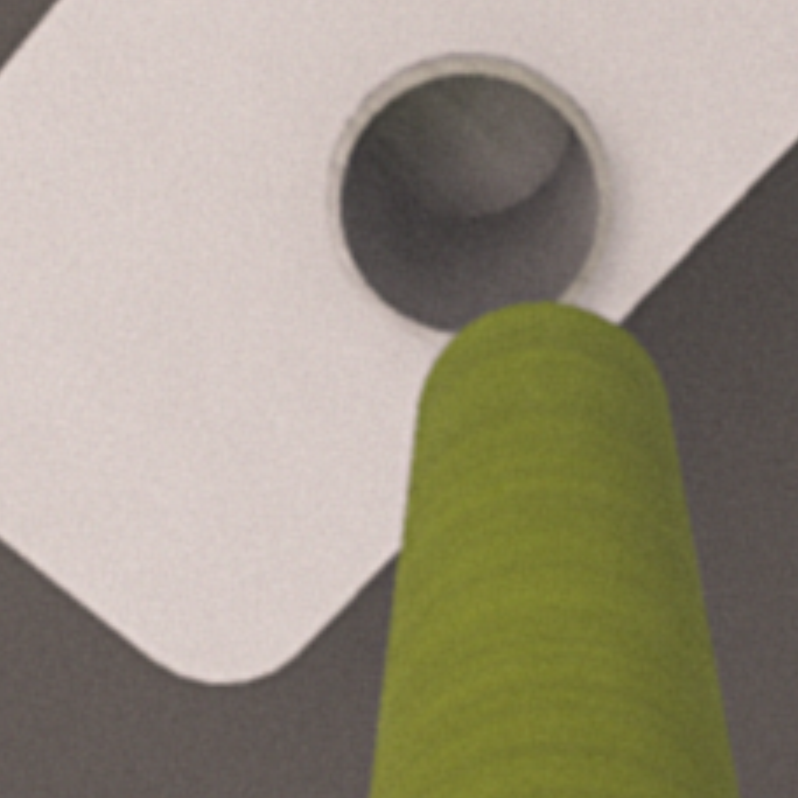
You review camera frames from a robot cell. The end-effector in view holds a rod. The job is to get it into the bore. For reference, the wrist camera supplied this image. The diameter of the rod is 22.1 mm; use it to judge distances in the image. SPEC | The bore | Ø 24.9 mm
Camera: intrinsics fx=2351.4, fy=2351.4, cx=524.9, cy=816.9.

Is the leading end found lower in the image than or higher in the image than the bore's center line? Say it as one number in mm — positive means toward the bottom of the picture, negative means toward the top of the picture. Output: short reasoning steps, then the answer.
Leading end at (542, 427), bore at (469, 207)
Gap along the axis ≈ 29.8 mm
Pushed straight in, it lands at (531, 330)
Its miss has a component of 123.1 px toward the bottom of the picture
Scale that way ≈ 10.28 px/mm
Offset = 123.1 / 10.28 = 12.0 mm
So: 12.0
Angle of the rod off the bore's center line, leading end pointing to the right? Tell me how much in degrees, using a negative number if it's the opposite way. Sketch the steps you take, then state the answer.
Leading end at (542, 427)
50 mm back along its center line: (549, 664)
If it were straight, that would be at (571, 662)
The difference has a component of 21.4 px to the left
At about 14.73 px/mm, that's 21.4 / 14.73 = 1.5 mm
Its tail end leans asin(1.5 / 50) = 2° that way, so its leading end points to the right
So: 2
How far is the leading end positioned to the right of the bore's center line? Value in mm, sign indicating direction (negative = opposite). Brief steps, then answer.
Leading end at (542, 427), bore at (469, 207)
Gap along the axis ≈ 29.8 mm
Pushed straight in, it lands at (531, 330)
Its miss has a component of 60.9 px to the right
Scale that way ≈ 10.35 px/mm
Offset = 60.9 / 10.35 = 5.9 mm
So: 5.9
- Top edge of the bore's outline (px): (468, 73)
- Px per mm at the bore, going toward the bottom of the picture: 10.5
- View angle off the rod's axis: 19 degrees
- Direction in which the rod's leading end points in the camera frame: [0.00, -0.47, 0.88]
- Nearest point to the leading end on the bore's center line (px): (473, 291)
